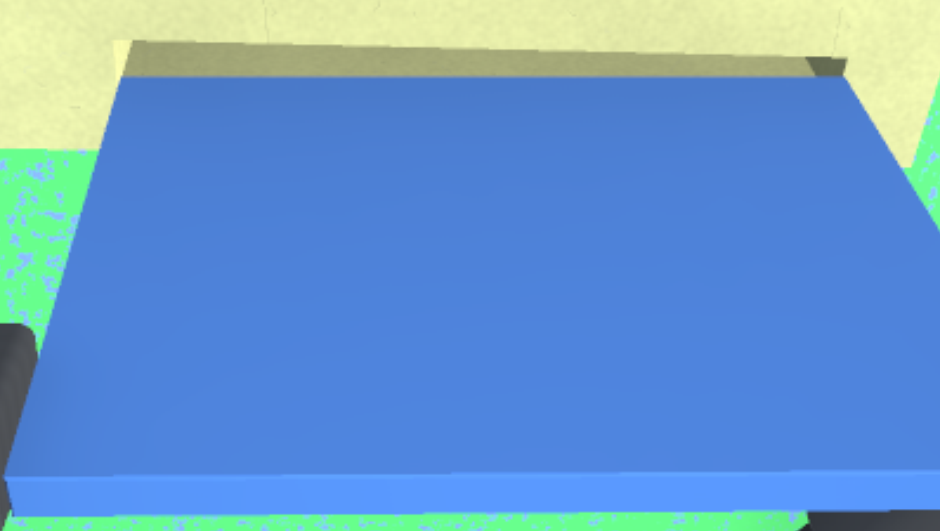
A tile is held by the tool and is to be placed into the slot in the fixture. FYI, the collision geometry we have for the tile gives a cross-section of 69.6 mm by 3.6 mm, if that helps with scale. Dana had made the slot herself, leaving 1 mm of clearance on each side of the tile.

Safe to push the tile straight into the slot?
Yes. It's lined up and straight, so push it straight in.
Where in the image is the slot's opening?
(481, 74)
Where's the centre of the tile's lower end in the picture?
(483, 92)
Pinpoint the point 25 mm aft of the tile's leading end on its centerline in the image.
(507, 239)
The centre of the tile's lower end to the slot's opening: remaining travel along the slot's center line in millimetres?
2.7 mm
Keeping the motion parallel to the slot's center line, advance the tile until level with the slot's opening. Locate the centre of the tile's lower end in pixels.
(481, 79)
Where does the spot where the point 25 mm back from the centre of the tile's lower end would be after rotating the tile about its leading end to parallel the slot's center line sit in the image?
(507, 239)
